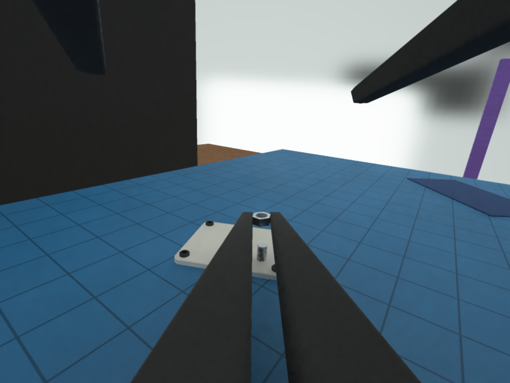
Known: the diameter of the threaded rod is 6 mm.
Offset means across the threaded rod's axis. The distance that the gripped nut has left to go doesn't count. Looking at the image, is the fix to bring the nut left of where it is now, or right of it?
The fix is to bring it right.

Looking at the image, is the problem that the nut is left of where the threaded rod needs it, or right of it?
It's left of it.

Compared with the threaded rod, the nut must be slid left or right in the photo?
Right
